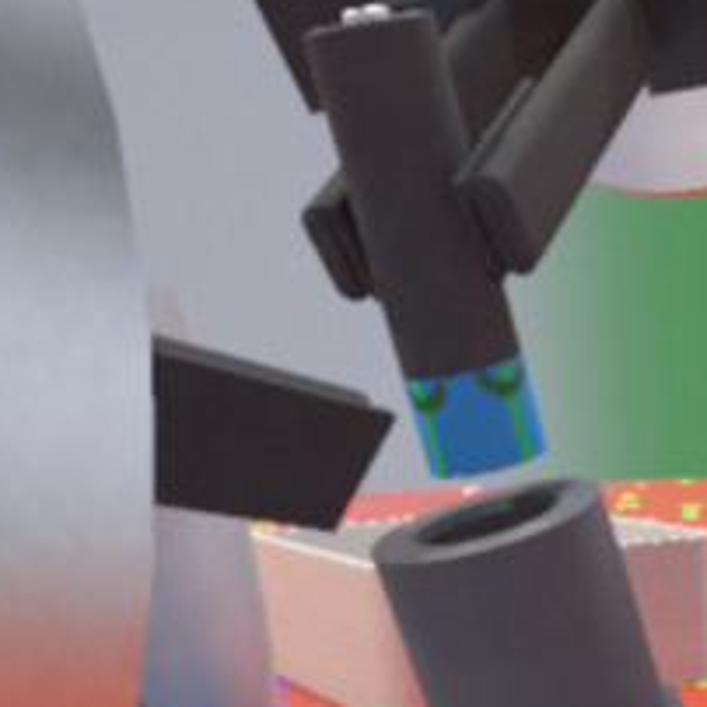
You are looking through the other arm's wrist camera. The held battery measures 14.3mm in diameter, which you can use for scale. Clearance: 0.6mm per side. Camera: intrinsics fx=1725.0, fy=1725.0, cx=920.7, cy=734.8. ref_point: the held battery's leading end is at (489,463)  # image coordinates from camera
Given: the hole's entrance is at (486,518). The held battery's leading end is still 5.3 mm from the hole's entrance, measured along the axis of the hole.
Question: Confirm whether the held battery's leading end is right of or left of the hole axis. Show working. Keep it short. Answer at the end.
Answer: Tip at (489,463), hole at (486,518)
Gap along the axis ≈ 5.3 mm
Pushed straight in, it lands at (503,504)
Its miss has a component of 20.2 px right
Scale that way ≈ 8.43 px/mm
Offset = 20.2 / 8.43 = 2.4 mm
Answer: right
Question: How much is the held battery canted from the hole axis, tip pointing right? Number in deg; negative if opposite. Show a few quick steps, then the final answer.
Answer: Tip at (489,463)
50 mm back along its center line: (367,22)
If it were straight, that would be at (345,26)
The difference has a component of 23.0 px right
At about 9.31 px/mm, that's 23.0 / 9.31 = 2.5 mm
Its rear end leans asin(2.5 / 50) = 3° that way, so its tip points left
Answer: -3
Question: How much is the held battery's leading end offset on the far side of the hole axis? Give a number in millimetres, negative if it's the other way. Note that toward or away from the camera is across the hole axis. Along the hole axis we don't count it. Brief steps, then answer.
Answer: Tip at (489,463), hole at (486,518)
Gap along the axis ≈ 5.3 mm
Pushed straight in, it lands at (503,504)
Its miss has a component of 8.4 px farther from the camera
Scale that way ≈ 1.9 px/mm
Offset = 8.4 / 1.9 = 4.4 mm
Answer: 4.4
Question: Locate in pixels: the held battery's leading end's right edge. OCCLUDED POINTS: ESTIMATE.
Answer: (547,449)
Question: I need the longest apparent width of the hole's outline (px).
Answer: 131 px
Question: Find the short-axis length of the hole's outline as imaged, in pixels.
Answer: 30 px
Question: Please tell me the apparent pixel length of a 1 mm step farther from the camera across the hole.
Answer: 1.9
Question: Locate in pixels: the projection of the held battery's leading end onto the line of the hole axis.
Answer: (472,476)
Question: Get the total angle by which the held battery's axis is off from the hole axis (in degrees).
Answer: 3°
